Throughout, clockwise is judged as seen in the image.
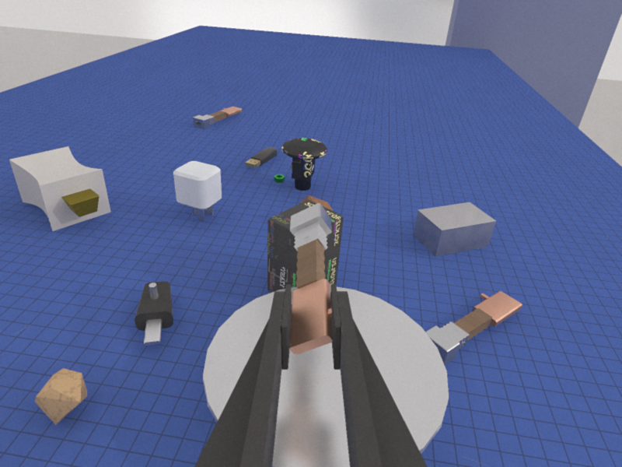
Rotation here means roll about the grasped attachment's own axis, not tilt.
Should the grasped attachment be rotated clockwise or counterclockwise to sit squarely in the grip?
clockwise
